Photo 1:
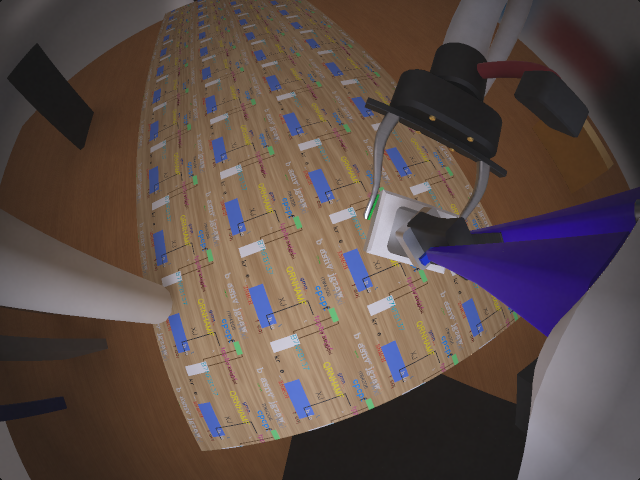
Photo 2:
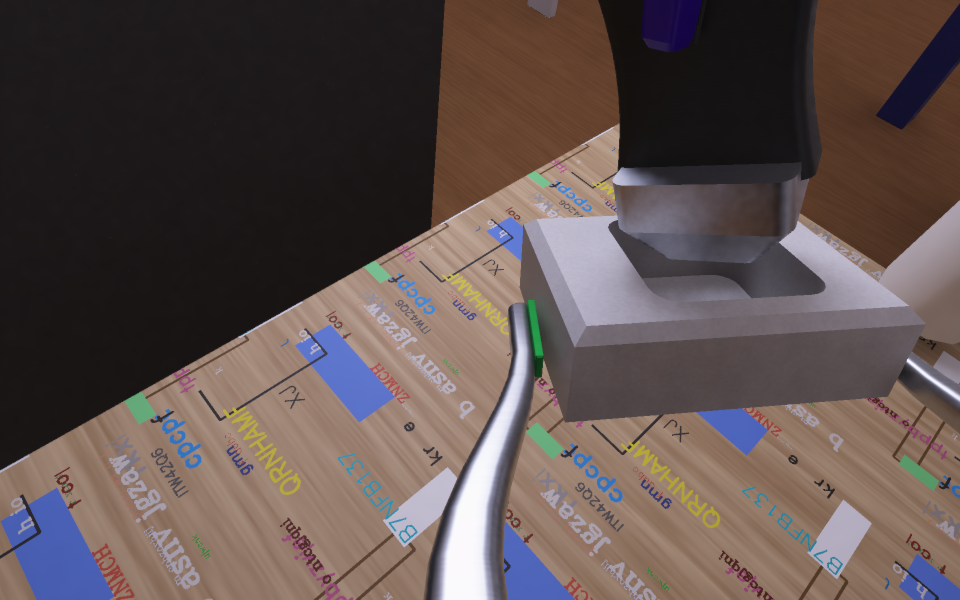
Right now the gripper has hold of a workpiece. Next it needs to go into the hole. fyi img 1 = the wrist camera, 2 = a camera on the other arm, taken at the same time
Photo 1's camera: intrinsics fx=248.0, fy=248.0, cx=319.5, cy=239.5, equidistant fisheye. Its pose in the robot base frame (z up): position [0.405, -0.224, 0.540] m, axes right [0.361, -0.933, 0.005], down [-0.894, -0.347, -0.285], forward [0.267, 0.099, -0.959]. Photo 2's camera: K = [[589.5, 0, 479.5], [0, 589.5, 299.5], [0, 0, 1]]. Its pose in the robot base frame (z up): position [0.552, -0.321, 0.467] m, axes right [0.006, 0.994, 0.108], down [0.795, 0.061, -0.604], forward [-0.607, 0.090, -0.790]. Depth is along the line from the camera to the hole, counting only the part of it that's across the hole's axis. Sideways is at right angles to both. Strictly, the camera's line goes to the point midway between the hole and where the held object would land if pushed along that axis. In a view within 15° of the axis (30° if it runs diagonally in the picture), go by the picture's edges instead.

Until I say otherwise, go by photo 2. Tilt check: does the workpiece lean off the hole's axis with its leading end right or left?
Right
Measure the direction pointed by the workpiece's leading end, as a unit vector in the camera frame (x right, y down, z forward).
[0.24, 0.82, 0.52]
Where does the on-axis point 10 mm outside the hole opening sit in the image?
(720, 206)
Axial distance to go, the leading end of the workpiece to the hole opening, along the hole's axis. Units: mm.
2.8 mm
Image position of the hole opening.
(708, 252)
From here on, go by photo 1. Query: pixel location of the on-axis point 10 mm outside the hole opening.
(418, 235)
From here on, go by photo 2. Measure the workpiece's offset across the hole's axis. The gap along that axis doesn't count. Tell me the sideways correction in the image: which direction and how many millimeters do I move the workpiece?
Left, 1.1 mm
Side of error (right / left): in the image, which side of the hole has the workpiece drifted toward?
Right
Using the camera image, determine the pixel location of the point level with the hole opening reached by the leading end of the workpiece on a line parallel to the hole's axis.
(714, 251)
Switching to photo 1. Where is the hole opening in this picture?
(413, 234)
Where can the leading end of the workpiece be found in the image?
(413, 234)
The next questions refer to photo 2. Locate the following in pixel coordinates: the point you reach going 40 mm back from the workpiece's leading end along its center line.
(708, 21)
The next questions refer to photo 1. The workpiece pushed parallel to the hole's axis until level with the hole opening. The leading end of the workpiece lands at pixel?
(411, 234)
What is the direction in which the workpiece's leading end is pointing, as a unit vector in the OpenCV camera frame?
[-0.20, -0.17, 0.97]
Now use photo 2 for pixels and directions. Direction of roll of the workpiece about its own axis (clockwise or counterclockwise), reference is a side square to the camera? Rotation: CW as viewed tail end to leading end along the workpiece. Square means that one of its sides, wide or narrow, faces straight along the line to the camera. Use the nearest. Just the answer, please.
Clockwise
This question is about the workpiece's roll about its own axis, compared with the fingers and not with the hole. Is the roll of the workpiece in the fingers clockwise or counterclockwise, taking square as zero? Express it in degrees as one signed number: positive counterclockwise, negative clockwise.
17
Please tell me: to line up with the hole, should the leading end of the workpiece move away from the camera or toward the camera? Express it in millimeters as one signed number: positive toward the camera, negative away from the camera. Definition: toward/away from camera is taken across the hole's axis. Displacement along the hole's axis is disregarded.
1.0
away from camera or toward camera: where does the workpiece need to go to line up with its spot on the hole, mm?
toward camera, 1.0 mm
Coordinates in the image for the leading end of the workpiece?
(717, 239)
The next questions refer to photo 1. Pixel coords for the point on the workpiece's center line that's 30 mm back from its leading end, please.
(440, 242)
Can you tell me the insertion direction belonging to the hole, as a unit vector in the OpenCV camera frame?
[0.03, -0.06, 1.00]
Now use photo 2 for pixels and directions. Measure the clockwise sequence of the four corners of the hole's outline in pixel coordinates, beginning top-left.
(602, 219), (745, 213), (838, 293), (658, 303)
